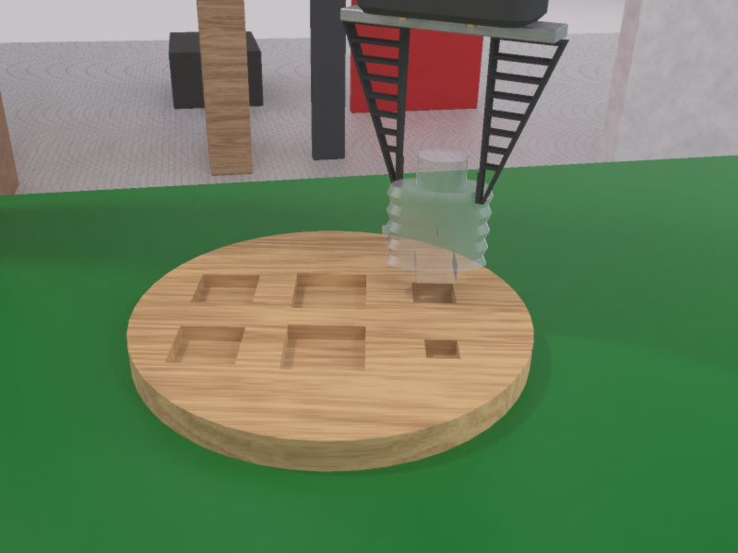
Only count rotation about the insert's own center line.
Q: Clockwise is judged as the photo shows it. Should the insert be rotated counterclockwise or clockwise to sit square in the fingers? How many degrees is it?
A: 27° clockwise
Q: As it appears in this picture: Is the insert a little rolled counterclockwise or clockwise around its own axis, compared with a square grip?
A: Counterclockwise
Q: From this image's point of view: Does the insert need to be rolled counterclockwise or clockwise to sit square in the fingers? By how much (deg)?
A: 27° clockwise
